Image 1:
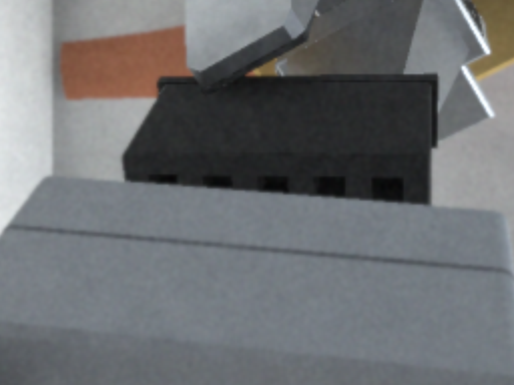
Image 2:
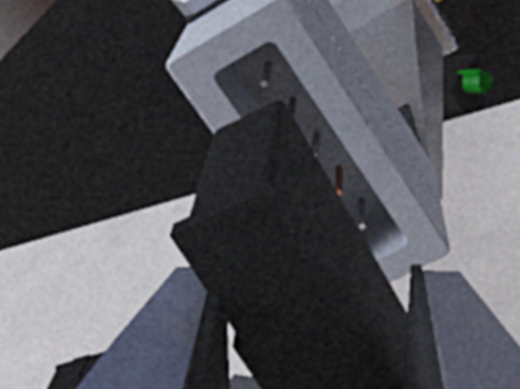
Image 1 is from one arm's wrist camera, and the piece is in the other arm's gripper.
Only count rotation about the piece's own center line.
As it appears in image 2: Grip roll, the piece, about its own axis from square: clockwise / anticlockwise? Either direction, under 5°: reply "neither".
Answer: anticlockwise

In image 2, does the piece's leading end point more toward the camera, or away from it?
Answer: away

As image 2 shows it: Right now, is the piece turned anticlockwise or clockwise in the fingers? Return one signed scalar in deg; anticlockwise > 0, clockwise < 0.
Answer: +28
